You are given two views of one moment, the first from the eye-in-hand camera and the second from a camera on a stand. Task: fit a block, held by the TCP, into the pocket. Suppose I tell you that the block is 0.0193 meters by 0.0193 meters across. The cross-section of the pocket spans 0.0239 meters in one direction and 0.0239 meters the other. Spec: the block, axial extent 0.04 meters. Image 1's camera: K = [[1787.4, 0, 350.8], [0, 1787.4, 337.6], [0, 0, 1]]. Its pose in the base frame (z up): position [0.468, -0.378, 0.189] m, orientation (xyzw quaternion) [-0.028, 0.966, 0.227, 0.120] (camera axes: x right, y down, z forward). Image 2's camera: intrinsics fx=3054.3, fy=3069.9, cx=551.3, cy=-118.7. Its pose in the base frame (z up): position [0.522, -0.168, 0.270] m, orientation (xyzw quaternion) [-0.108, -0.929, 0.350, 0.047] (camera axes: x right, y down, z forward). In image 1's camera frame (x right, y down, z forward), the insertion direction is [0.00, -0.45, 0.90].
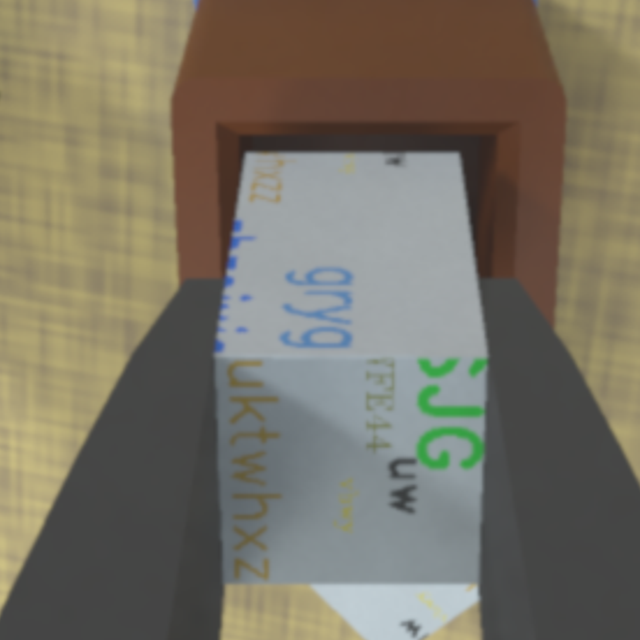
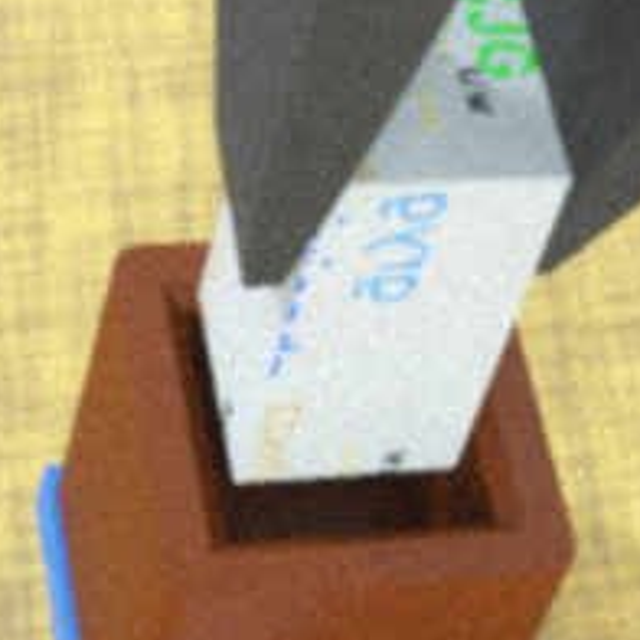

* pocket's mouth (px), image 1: (367, 261)
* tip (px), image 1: (352, 250)
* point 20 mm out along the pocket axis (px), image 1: (369, 357)
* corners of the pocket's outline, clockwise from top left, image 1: (237, 141), (499, 141), (490, 373), (244, 373)
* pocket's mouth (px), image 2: (341, 403)
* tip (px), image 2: (324, 379)
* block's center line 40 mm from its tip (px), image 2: (425, 86)
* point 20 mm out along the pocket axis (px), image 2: (390, 266)
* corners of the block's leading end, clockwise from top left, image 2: (198, 293), (408, 283), (453, 467), (235, 482)
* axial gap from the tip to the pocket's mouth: 1.3 mm
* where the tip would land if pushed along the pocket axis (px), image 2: (321, 388)
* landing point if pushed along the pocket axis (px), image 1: (352, 244)

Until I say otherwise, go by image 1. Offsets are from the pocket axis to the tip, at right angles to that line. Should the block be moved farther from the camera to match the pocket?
Yes

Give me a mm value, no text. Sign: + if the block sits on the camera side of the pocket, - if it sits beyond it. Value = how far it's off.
1.7

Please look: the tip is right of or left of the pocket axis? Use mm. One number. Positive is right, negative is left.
-1.4

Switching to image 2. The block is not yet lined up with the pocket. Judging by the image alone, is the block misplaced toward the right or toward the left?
Toward the left

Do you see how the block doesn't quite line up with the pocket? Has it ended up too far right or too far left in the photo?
It's ended up too far left.

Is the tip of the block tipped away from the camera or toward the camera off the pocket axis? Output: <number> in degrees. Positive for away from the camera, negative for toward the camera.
0
